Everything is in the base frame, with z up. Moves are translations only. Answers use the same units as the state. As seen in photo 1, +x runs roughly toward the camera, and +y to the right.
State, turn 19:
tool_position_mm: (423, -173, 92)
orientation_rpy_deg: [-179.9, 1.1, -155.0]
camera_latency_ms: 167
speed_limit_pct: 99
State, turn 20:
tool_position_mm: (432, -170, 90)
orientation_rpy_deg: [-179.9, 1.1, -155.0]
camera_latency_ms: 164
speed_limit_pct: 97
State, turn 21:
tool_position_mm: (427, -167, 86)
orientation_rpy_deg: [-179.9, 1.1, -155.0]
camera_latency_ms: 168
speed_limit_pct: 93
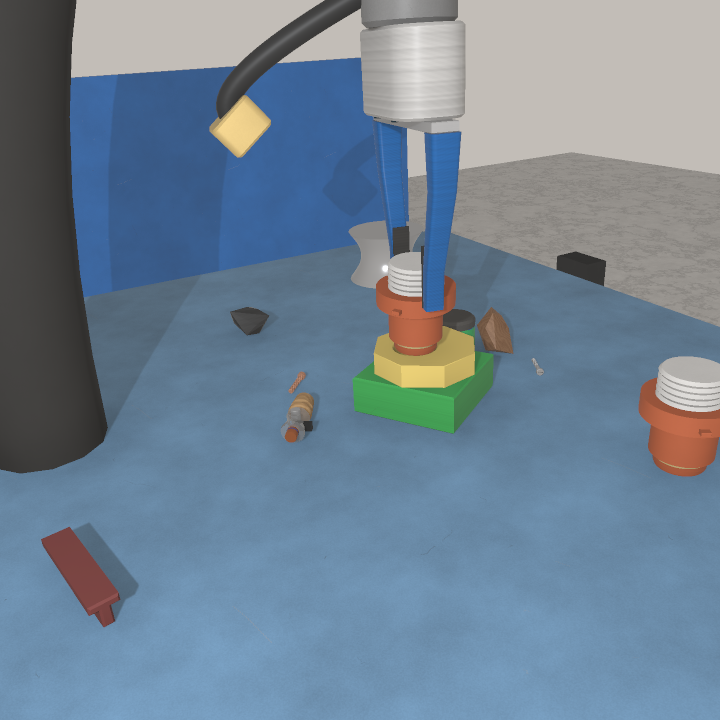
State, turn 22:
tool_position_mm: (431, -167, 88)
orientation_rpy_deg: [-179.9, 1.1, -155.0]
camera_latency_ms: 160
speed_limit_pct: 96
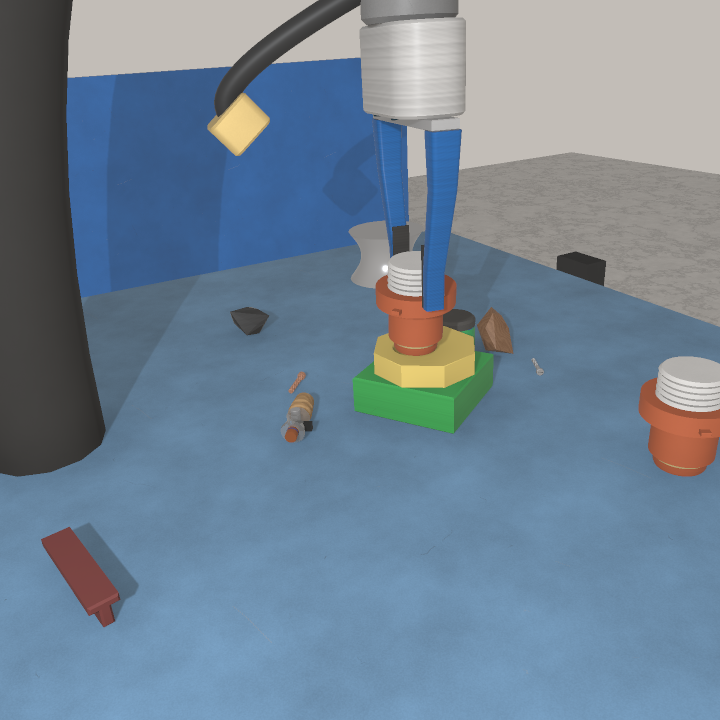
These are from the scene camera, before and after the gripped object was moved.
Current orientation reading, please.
[-179.9, 1.1, -155.0]
